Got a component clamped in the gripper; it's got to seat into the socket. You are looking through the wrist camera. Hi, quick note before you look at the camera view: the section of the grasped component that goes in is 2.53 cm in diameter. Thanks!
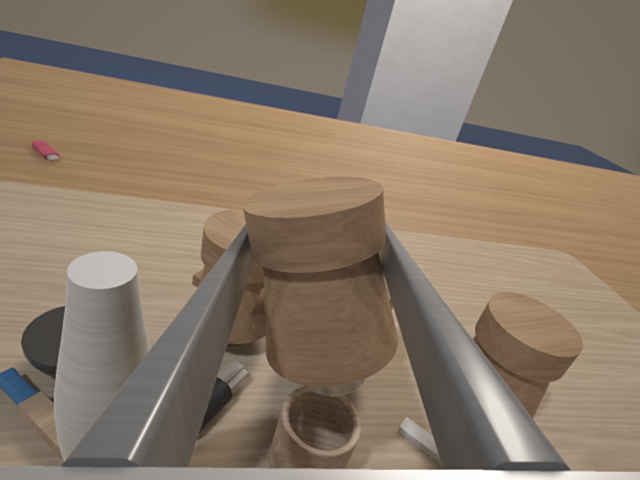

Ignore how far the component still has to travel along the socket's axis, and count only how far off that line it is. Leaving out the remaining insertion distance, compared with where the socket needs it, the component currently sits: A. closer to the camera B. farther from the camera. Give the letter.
A
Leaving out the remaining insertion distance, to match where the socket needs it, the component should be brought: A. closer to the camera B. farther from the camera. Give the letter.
B
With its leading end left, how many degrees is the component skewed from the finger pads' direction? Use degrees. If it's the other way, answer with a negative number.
-7
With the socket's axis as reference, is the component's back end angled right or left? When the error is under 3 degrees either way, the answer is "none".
left
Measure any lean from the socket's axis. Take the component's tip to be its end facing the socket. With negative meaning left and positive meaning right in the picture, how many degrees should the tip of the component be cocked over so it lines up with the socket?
-22°
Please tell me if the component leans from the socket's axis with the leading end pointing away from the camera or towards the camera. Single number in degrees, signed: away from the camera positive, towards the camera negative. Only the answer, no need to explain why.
-3
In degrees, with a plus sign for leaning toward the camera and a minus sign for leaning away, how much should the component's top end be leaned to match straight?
+3°
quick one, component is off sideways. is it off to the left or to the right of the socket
to the left
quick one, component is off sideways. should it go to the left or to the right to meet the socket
to the right
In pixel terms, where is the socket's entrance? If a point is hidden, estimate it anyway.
[322, 417]
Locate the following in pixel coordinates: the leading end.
[335, 374]
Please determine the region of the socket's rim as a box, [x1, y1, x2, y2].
[289, 389, 354, 448]
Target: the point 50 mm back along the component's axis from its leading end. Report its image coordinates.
[320, 257]
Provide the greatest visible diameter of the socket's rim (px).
69 px
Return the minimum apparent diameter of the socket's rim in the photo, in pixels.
56 px
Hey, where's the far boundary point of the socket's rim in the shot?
[331, 392]
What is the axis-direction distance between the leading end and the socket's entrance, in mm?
29 mm
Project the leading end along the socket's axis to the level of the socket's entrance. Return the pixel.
[318, 420]
